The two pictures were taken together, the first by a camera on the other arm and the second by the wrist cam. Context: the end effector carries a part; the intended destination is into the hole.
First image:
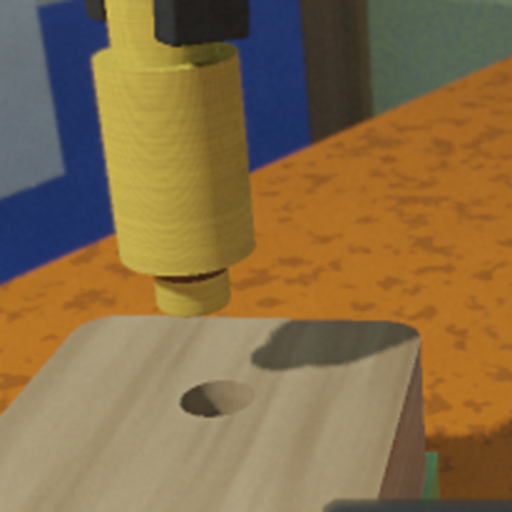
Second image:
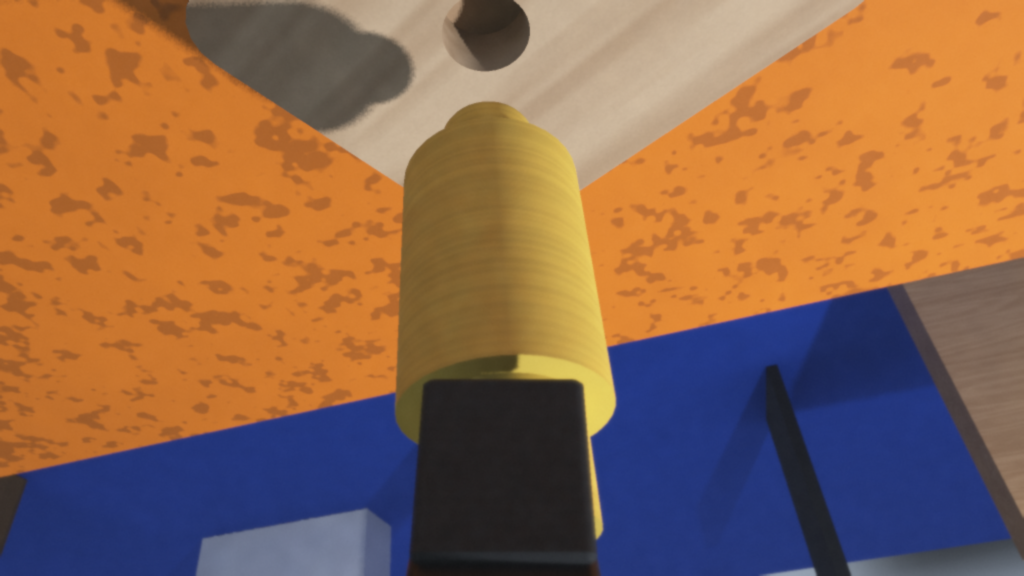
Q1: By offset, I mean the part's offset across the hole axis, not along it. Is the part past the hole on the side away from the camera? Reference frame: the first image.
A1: Yes

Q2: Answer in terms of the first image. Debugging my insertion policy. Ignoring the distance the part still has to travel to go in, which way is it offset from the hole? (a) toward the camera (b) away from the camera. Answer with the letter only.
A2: b

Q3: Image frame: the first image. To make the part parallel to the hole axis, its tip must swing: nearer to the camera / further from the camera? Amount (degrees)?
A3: further, 0.1°

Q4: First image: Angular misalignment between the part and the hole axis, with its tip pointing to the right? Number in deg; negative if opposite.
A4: -0.7

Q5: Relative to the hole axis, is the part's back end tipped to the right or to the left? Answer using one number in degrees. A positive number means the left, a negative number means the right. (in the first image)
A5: -0.7
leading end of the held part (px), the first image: (194, 302)
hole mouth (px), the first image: (217, 398)
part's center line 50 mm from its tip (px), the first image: (166, 55)
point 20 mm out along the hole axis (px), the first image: (206, 309)
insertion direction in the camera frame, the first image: [0.03, 0.91, 0.42]
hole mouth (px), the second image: (486, 33)
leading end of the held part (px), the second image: (487, 136)
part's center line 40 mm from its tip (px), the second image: (501, 342)
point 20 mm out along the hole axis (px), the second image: (493, 108)
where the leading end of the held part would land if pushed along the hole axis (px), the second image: (481, 65)
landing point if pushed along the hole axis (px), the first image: (205, 385)

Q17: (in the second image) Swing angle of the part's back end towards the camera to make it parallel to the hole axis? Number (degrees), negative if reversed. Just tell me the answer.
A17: -0.3
